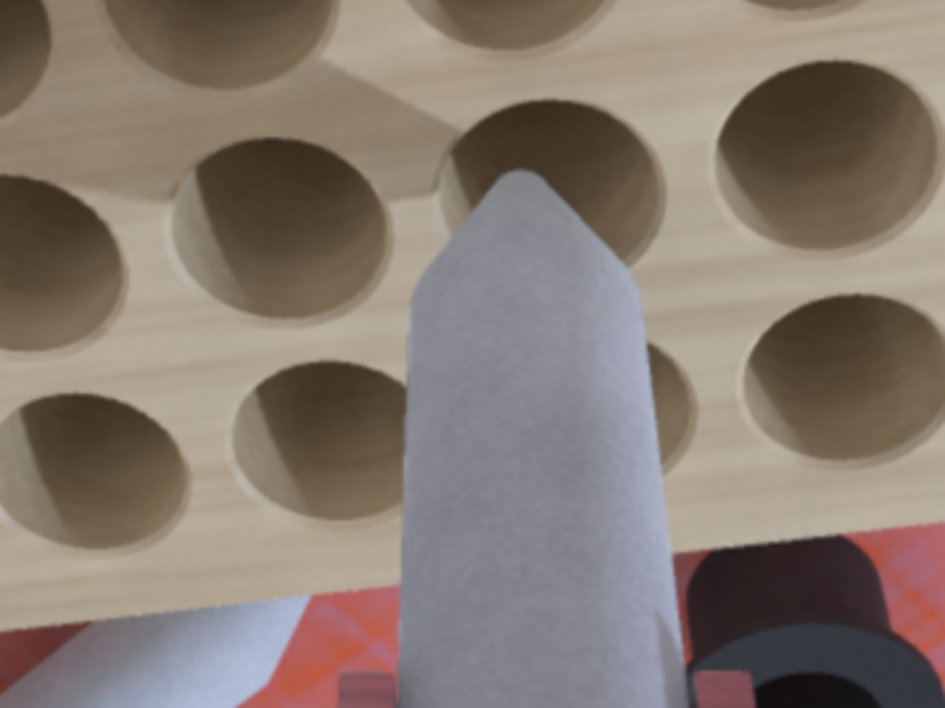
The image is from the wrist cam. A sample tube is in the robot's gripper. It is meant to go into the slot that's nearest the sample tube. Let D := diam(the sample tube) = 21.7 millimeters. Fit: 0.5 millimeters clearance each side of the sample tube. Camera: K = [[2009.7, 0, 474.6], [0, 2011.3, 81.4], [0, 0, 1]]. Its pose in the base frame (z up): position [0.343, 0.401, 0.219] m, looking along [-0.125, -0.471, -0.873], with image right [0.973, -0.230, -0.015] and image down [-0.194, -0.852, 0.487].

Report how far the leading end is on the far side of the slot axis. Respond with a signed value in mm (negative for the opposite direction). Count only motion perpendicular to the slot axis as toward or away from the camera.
-2.8
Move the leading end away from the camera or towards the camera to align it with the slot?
Away
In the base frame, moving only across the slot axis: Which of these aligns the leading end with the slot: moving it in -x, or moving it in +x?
+x
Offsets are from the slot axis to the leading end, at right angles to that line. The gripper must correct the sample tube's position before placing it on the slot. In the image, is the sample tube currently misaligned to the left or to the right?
To the left
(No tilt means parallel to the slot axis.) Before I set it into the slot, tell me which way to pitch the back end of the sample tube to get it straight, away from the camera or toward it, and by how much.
Toward the camera by 4°
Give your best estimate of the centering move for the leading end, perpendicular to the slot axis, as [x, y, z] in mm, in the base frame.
[2.3, -3.3, 0.0]
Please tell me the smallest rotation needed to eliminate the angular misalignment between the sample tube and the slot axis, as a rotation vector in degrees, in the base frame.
[-4, 0, 0]
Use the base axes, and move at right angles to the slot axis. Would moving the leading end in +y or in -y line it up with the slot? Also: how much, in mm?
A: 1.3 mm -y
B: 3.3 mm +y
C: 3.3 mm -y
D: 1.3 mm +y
C
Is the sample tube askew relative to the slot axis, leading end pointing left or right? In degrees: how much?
1° left
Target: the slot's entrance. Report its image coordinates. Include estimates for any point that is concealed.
[549, 198]
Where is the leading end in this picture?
[520, 192]
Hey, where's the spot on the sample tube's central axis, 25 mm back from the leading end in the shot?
[527, 356]
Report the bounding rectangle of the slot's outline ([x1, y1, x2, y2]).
[439, 103, 659, 289]
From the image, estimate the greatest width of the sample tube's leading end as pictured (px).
53
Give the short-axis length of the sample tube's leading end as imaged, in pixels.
43
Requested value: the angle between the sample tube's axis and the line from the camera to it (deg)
37
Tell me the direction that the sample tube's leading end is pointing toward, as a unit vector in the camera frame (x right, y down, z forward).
[-0.01, -0.55, 0.84]
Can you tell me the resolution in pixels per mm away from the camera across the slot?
8.2
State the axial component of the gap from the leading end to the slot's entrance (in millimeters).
3.1
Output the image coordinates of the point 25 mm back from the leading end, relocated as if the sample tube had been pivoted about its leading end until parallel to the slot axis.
[521, 340]
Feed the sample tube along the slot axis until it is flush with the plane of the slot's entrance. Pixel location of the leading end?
[520, 176]
